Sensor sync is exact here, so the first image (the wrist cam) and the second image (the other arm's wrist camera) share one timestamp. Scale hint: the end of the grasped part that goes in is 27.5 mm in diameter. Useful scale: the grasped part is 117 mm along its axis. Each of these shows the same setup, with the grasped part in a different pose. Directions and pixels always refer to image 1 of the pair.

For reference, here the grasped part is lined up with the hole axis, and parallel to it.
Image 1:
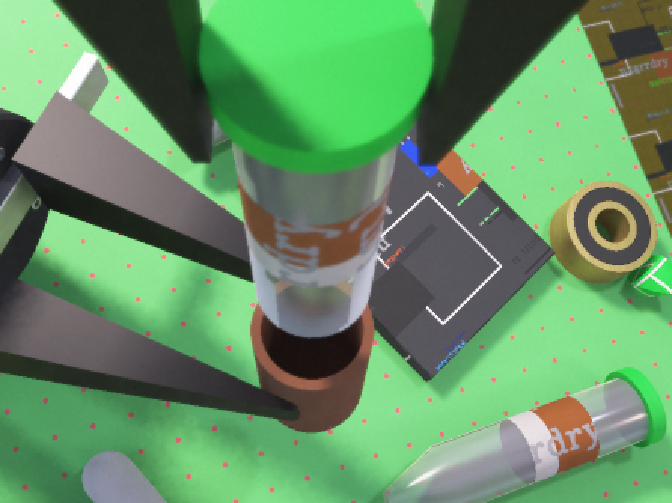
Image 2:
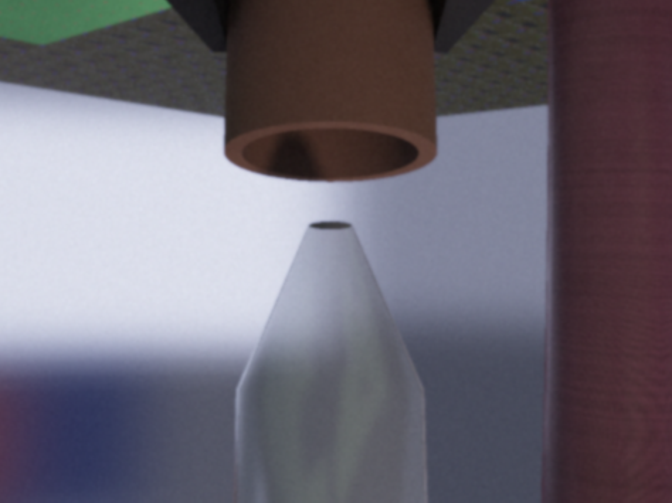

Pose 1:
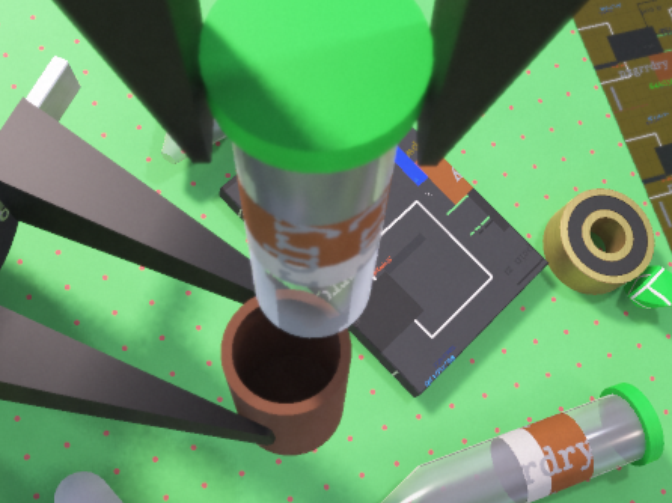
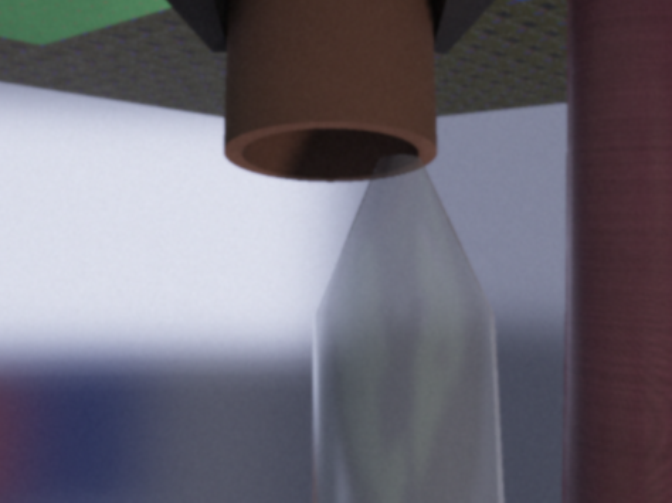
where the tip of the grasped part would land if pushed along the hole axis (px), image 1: x=312, y=316

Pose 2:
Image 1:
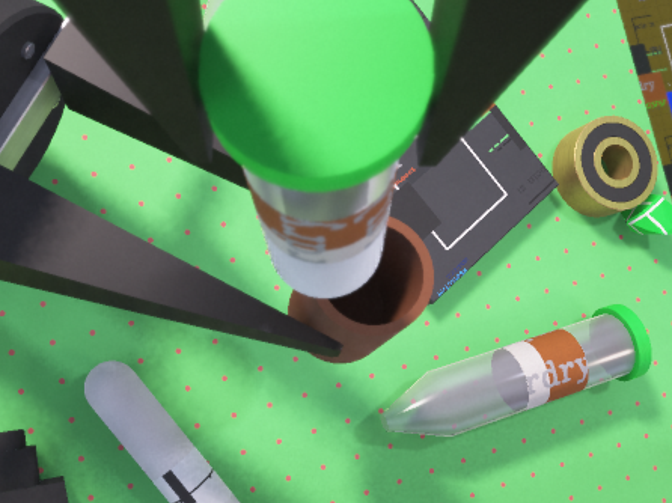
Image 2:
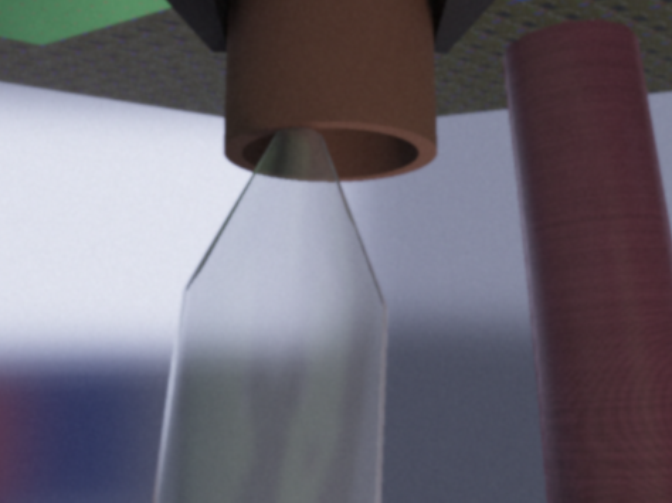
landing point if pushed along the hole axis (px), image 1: x=326, y=267
